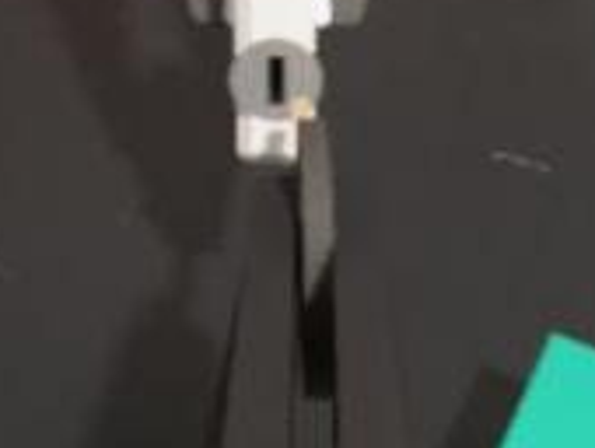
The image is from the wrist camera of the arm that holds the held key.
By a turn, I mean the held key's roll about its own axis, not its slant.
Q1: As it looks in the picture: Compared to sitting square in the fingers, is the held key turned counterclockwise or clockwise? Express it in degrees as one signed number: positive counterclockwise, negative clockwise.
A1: 0
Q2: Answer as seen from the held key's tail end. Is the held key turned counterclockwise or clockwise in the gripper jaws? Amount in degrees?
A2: 0 deg
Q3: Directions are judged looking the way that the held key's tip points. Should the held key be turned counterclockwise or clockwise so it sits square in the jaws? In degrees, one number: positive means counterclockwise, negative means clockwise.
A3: 0
